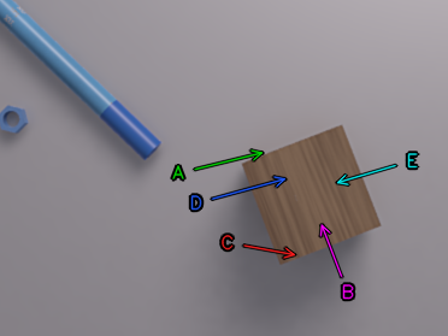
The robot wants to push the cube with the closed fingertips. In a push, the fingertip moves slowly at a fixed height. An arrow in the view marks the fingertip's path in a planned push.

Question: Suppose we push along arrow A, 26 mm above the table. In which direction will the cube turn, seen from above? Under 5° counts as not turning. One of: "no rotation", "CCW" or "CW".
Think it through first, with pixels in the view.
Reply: The push goes from [194, 169] to [261, 152].
In the view, it goes mostly right.
The center of mass is at [310, 191].
The push's line passes above the center of mass.
Pushing right, above the center of mass, turns it clockwise.
Answer: CW
